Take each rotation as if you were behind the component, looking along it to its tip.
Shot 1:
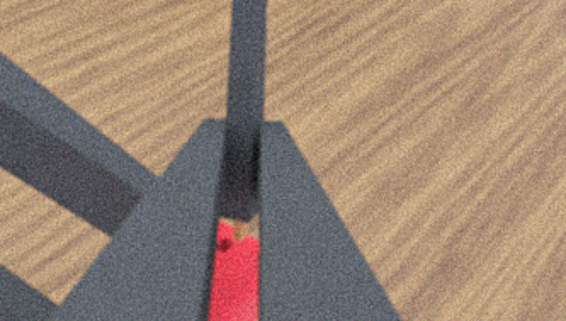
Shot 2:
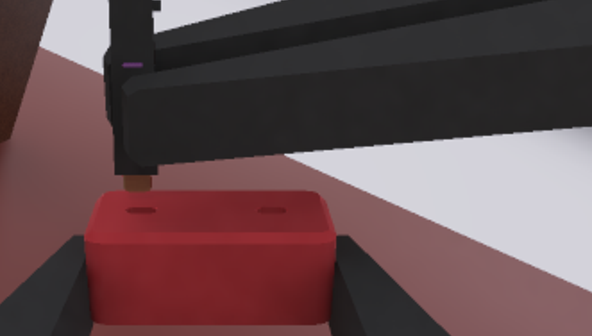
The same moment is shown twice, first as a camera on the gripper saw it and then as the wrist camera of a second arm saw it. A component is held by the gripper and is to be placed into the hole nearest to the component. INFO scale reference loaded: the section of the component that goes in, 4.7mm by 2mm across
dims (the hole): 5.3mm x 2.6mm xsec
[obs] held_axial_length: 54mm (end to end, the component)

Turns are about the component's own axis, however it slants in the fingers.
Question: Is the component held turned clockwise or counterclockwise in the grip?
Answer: clockwise
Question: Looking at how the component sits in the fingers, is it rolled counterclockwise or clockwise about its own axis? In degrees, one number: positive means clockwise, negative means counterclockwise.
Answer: 19.5
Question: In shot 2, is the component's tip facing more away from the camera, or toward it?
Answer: away
